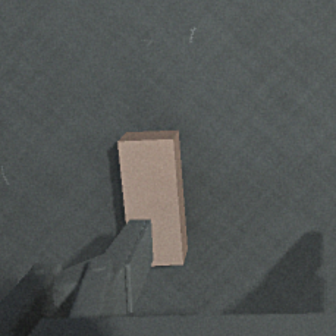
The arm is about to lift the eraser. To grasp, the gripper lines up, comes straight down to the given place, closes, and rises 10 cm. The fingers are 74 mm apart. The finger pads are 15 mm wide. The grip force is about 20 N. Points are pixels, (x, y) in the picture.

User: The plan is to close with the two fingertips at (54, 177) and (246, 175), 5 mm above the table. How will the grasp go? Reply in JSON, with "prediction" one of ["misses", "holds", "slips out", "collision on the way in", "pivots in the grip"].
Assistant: {"prediction": "holds"}
